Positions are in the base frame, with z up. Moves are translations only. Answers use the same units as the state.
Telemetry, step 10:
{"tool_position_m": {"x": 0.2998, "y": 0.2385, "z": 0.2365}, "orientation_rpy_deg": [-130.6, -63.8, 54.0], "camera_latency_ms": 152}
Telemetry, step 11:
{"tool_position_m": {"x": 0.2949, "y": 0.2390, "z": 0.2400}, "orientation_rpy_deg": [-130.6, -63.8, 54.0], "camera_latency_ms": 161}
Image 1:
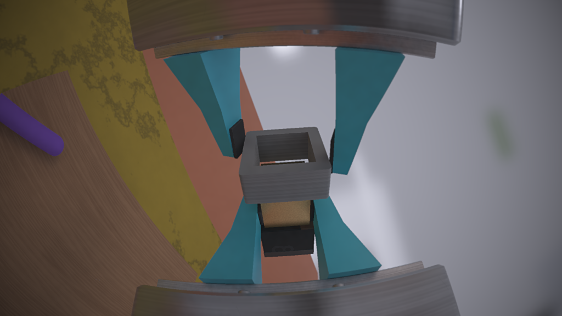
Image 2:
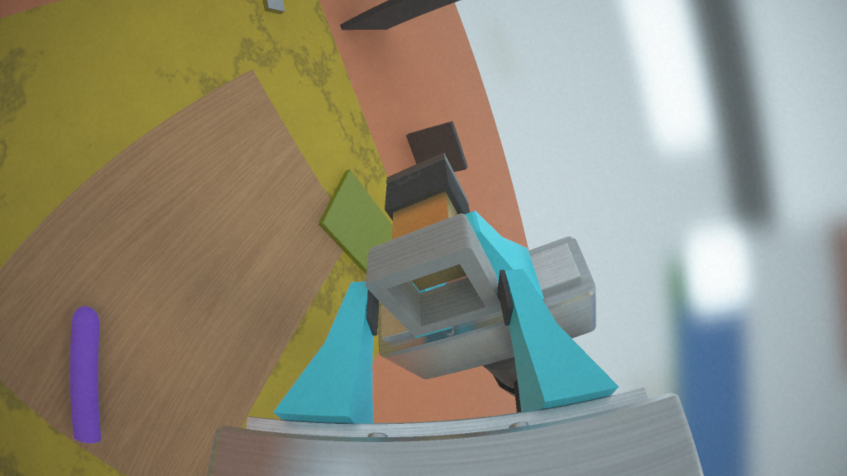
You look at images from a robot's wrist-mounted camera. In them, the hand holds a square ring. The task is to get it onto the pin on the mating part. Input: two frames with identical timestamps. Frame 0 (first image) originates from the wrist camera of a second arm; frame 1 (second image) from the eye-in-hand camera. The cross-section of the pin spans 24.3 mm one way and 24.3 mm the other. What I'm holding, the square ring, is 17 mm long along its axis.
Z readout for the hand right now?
0.2400
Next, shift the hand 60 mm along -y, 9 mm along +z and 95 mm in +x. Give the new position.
{"x": 0.3899, "y": 0.1790, "z": 0.2490}
